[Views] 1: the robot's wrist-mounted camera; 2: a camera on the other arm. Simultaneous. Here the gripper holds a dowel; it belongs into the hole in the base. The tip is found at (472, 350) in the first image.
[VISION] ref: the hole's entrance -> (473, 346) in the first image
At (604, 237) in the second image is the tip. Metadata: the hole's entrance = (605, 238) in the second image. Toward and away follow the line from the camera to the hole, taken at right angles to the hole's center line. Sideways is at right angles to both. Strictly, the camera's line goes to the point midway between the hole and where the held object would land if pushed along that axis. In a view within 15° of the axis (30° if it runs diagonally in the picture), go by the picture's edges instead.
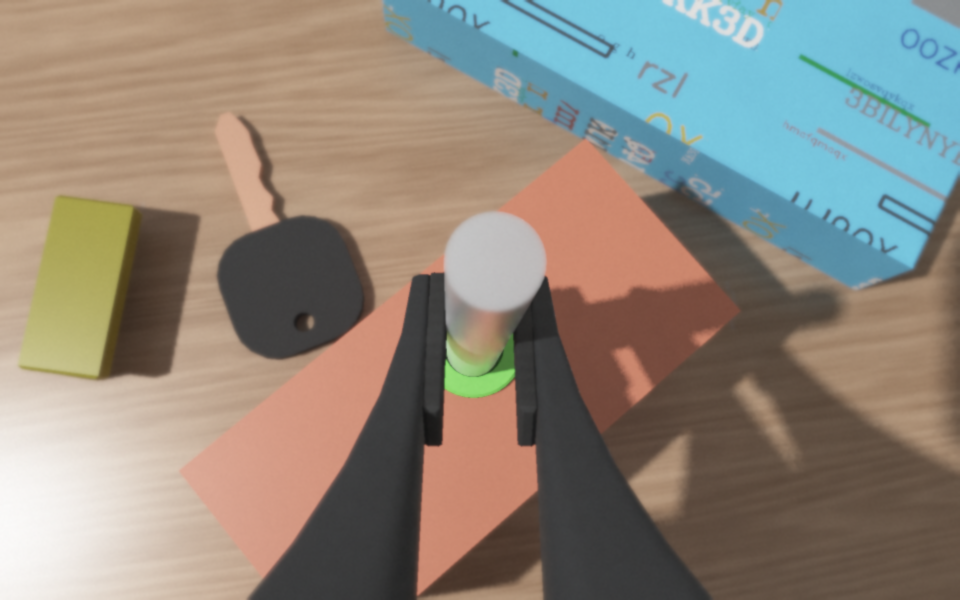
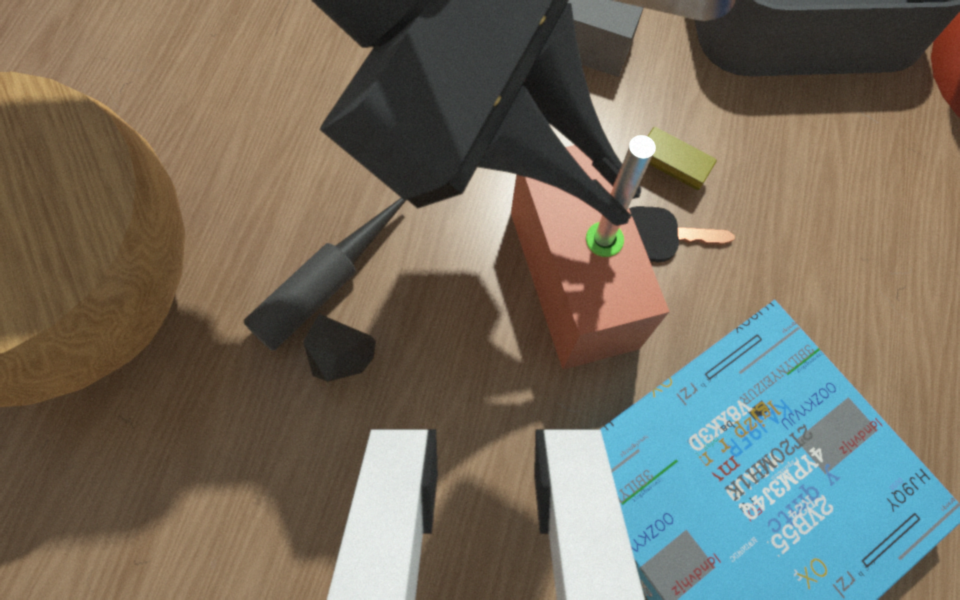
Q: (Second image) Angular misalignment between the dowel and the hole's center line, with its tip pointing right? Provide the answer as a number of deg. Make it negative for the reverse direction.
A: 0

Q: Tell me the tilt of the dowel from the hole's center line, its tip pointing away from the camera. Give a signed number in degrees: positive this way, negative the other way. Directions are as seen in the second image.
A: 0

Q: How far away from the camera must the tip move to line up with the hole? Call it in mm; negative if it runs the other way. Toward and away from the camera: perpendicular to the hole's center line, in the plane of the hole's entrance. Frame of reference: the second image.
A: -0.2
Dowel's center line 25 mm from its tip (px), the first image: (478, 328)
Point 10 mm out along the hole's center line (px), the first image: (475, 338)
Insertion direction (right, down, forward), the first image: [-0.03, 0.17, 0.99]
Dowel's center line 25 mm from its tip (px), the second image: (617, 206)
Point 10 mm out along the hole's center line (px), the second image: (610, 226)
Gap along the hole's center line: 0.2 mm
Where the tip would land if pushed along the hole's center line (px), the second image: (604, 237)
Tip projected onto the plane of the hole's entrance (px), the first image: (472, 350)

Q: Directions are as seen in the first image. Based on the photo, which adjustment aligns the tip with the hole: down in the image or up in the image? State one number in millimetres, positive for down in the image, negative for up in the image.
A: -0.6
